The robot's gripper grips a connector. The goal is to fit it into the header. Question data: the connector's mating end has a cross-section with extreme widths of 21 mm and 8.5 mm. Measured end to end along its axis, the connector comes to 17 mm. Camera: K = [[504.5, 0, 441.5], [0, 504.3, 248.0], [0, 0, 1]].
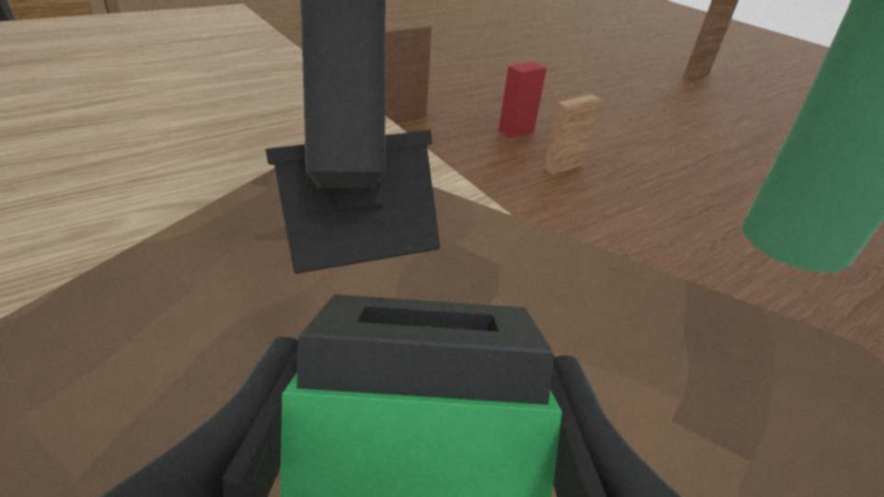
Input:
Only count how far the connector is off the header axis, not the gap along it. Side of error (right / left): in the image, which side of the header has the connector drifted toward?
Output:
Left
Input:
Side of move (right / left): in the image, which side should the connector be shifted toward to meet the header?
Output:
Right
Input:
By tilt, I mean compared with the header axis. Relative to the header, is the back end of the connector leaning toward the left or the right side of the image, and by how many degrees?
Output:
Toward the left side, 11 degrees
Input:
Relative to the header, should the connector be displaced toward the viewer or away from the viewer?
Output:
Away from the viewer
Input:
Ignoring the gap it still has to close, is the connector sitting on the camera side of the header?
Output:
Yes
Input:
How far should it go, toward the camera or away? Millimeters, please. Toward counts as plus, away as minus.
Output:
-2 mm
